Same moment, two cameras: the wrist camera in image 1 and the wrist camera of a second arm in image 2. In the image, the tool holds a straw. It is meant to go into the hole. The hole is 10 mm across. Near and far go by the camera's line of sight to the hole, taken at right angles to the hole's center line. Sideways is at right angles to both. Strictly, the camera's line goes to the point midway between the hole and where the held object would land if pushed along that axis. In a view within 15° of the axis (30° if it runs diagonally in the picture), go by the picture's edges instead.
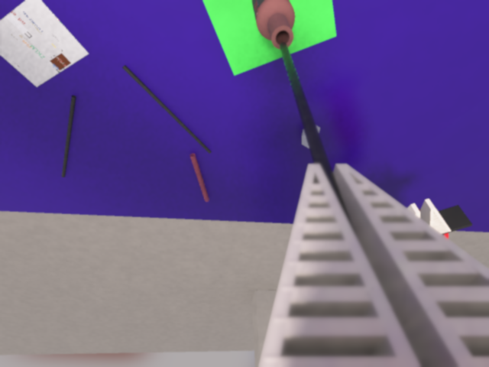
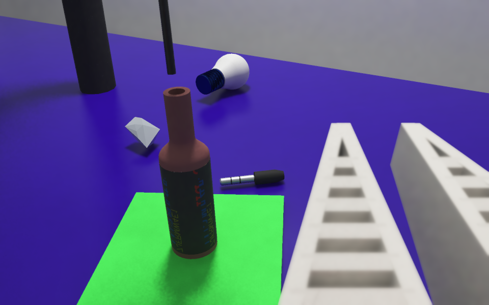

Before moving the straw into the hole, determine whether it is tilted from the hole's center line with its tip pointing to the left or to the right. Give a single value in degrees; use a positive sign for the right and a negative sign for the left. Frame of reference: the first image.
1

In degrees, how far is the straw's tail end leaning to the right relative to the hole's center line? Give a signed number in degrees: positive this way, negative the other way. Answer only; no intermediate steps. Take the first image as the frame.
-1

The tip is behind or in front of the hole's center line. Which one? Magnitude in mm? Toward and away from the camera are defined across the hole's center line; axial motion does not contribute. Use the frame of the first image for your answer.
0.9 mm behind

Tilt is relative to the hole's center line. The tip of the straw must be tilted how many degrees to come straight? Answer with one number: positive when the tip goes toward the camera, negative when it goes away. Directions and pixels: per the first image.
+4°
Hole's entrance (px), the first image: (282, 37)
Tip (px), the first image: (283, 45)
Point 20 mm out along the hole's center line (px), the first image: (286, 48)
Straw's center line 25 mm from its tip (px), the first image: (287, 58)
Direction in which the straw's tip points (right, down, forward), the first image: [0.00, -0.67, 0.74]
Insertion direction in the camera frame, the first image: [-0.04, -0.71, 0.70]
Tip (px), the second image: (171, 73)
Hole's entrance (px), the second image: (176, 91)
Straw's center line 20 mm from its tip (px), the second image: (167, 38)
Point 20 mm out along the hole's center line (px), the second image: (172, 58)
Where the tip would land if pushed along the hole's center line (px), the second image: (174, 92)
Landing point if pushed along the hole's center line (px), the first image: (281, 40)

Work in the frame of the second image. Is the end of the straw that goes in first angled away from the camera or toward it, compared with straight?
toward

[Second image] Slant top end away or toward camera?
toward
